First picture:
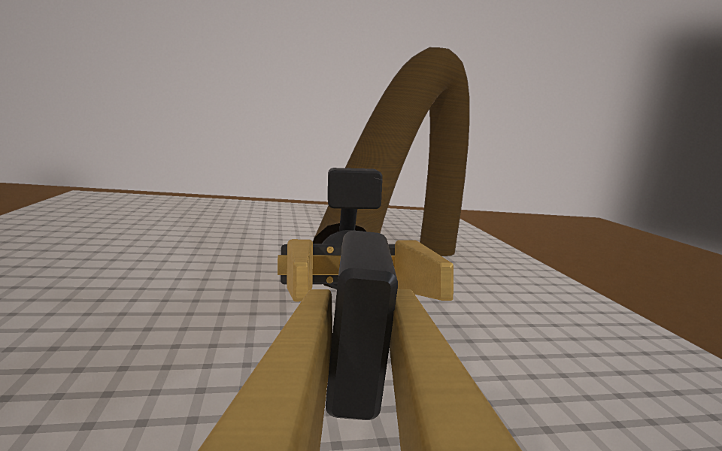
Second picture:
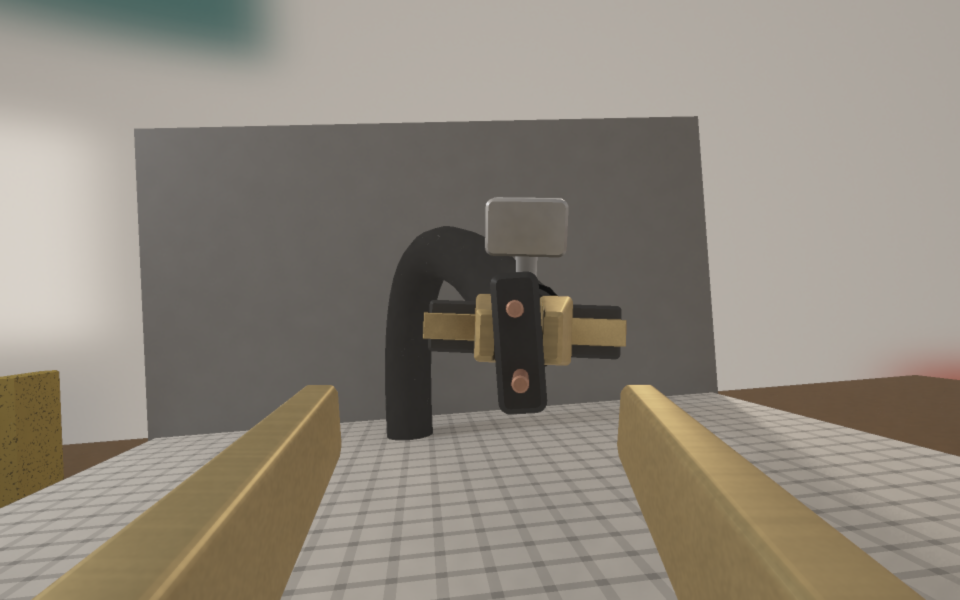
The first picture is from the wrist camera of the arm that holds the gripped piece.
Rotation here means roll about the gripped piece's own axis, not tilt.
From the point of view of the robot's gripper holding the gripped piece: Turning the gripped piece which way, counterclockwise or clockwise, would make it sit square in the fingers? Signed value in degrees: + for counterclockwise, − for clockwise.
6
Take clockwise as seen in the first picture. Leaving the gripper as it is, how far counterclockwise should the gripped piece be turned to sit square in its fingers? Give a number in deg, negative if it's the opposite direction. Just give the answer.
6
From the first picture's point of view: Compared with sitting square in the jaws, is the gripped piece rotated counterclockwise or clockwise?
Clockwise
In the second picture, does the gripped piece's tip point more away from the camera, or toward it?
Toward
